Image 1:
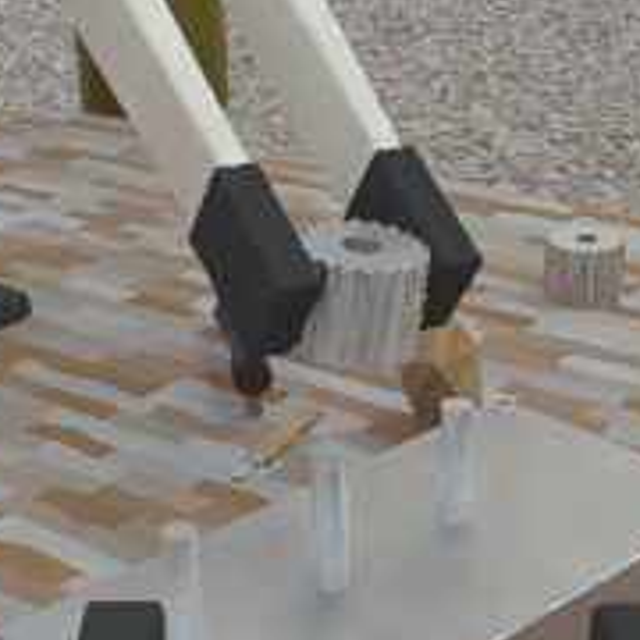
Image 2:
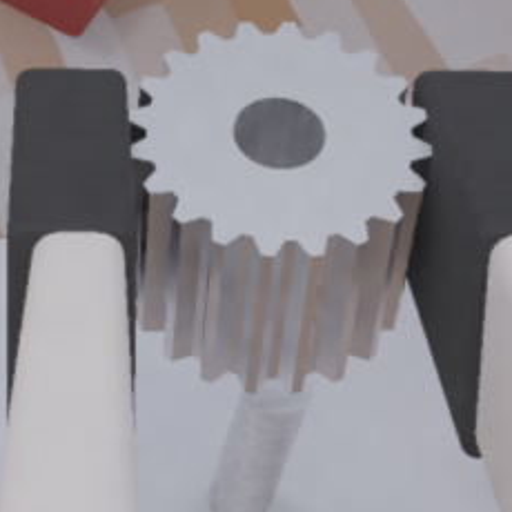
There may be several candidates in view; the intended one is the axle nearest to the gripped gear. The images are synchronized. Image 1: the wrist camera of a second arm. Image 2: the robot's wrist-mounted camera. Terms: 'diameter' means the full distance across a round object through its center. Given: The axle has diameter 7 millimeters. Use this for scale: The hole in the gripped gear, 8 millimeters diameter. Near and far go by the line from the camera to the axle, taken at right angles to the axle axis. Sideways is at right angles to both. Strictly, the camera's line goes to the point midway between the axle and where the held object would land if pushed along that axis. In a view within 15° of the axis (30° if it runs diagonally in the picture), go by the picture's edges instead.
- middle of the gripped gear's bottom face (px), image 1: [349, 342]
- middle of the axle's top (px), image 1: [328, 463]
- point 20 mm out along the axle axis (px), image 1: [327, 371]
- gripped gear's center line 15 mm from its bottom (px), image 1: [358, 271]
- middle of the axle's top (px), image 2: [280, 383]
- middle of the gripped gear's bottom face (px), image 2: [262, 273]
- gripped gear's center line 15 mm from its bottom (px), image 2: [274, 171]
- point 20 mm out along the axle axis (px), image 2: [315, 285]
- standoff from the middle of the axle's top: 24.2 mm
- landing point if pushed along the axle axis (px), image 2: [224, 393]
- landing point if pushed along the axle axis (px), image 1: [349, 452]

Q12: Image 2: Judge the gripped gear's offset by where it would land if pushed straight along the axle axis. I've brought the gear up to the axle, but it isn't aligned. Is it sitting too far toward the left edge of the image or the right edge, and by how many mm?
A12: The left edge, 5.0 mm

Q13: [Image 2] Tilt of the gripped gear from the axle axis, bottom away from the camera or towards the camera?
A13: towards

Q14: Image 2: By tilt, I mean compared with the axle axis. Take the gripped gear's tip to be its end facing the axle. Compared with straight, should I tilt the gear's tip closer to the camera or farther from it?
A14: Farther from the camera.

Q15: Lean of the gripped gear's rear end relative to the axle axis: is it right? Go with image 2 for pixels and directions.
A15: no

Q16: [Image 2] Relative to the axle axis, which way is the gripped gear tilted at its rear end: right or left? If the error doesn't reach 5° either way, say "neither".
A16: left

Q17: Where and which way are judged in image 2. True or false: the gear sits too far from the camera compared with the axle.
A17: False

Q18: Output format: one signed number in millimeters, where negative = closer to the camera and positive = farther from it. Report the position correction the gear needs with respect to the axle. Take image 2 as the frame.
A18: 3.3

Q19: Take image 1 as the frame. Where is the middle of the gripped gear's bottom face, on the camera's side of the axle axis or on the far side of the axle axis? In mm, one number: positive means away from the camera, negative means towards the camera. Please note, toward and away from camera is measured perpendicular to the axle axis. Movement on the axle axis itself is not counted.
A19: 4.3

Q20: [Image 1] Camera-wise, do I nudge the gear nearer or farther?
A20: nearer
